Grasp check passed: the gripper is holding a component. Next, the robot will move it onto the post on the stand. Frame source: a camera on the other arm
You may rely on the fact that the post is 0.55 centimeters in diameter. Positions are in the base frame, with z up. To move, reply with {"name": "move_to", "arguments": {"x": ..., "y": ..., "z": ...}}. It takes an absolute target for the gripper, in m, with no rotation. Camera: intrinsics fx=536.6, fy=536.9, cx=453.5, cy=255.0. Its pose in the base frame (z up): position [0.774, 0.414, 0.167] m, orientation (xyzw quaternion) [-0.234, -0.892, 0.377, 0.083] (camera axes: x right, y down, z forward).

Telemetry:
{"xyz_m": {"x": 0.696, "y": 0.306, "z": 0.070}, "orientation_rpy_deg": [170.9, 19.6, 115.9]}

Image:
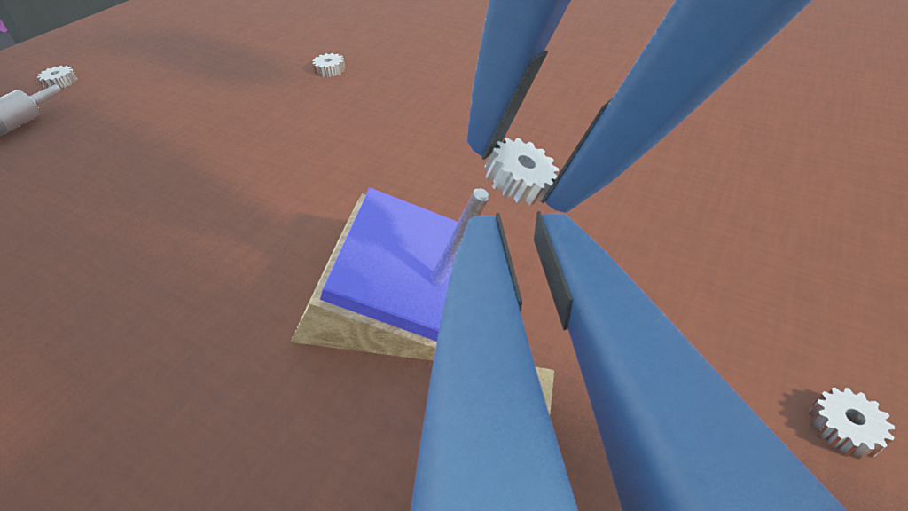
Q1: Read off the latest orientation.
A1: [170.9, 19.6, 115.9]
